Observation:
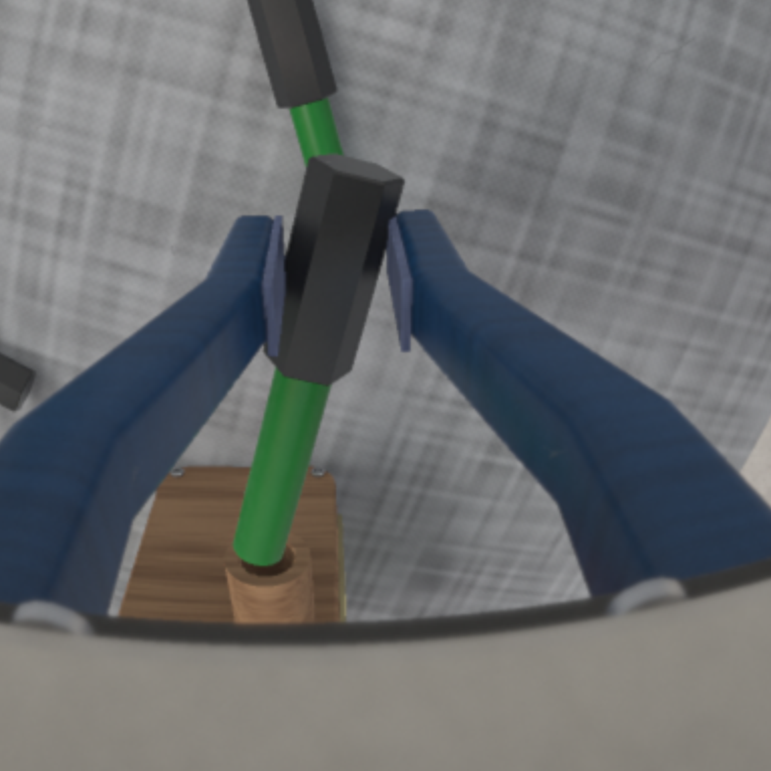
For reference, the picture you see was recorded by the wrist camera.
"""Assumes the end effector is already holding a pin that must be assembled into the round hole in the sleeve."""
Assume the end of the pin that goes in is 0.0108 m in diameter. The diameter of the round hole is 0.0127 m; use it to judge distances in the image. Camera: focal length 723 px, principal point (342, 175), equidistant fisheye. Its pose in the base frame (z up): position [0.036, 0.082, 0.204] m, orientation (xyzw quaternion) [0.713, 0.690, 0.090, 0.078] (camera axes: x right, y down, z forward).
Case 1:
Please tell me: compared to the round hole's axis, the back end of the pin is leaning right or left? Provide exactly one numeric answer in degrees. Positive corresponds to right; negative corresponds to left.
16

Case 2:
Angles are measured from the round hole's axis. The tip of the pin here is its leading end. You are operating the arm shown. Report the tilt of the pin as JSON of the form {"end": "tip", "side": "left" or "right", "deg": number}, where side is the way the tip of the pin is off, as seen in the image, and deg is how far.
{"end": "tip", "side": "left", "deg": 16}

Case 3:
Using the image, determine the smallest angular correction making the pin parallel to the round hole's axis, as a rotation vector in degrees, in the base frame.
[0, 1, 16]

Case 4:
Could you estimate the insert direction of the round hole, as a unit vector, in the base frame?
[1.00, 0.00, 0.00]

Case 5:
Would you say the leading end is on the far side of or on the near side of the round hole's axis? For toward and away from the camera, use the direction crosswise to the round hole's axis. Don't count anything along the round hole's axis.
near side

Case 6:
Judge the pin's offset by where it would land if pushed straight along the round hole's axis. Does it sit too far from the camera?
No.

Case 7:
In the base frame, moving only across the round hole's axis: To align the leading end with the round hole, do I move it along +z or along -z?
-z

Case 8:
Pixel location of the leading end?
(258, 547)

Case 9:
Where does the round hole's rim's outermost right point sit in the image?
(294, 554)

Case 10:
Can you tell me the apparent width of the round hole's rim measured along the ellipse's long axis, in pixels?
54 px

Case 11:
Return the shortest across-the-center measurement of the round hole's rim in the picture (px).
36 px

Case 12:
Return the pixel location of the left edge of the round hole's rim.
(240, 559)

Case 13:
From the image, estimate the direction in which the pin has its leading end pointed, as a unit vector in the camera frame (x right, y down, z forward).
[-0.24, 0.95, 0.21]

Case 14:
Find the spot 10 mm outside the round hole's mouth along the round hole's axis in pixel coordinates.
(263, 526)

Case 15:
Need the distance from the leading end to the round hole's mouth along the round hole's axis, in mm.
13.4 mm

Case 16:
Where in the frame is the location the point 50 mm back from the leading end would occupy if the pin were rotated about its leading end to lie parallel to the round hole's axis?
(234, 340)

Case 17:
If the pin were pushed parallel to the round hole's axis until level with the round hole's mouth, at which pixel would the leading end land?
(263, 590)
